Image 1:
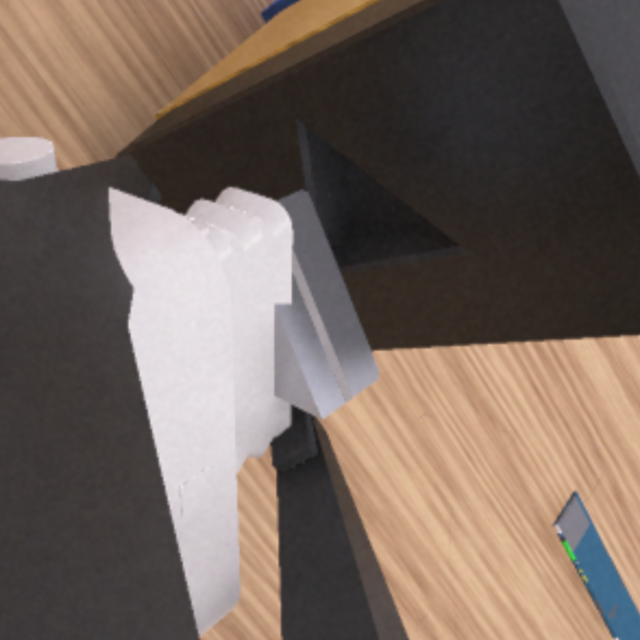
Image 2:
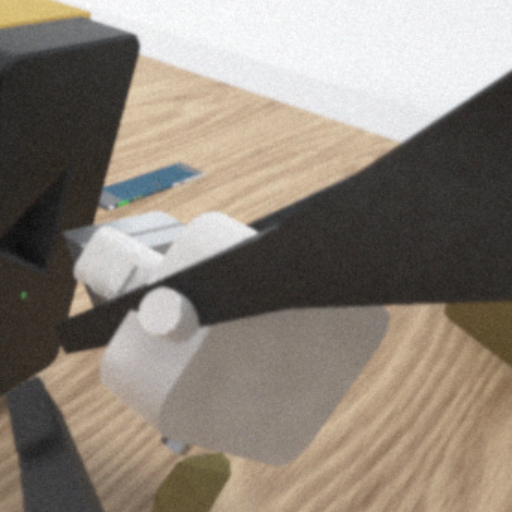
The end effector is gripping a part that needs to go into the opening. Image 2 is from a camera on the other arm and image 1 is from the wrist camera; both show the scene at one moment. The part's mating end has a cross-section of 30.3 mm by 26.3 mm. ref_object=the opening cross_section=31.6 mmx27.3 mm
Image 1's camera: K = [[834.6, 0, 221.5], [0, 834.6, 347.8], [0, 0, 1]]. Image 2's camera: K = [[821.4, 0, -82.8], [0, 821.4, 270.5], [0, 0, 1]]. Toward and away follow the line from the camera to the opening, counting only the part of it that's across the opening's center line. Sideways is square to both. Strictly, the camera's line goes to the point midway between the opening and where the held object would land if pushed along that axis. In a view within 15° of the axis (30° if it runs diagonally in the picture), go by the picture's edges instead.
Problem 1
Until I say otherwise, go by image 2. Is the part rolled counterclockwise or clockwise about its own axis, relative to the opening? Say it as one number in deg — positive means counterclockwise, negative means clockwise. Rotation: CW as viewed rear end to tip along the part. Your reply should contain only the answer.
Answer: -27

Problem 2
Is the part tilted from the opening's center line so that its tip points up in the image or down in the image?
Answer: Up

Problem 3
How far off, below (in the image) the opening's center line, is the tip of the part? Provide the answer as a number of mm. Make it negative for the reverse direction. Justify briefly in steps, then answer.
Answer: Tip at [104, 252], opening at [38, 229]
Gap along the axis ≈ 19.4 mm
Pushed straight in, it lands at [42, 220]
Its miss has a component of 9.8 px up in the image
Scale that way ≈ 3.91 px/mm
Offset = 9.8 / 3.91 = 2.5 mm
Final answer: -2.5

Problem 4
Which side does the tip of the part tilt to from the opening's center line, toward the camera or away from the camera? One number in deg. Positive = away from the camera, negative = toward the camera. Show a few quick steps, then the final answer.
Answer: If it were straight, the part would be seen about 67° from end-on
It's seen about 50° from end-on
Its rear end leans 67 - 50 = 17° toward the camera, so its tip points away from the camera
Final answer: 17

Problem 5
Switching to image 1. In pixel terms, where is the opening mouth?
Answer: [357, 219]

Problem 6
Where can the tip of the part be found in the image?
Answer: [306, 293]

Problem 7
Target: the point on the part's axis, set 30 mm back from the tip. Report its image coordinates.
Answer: [164, 373]

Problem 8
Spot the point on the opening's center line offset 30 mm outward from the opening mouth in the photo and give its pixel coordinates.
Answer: [254, 334]

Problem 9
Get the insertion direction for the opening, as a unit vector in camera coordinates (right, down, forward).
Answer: [0.60, -0.65, 0.46]

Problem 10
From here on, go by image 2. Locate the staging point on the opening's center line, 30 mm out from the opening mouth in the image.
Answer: [137, 281]

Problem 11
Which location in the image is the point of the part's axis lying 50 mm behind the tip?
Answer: [268, 360]

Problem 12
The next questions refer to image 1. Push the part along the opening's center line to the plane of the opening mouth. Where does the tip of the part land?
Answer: [370, 221]
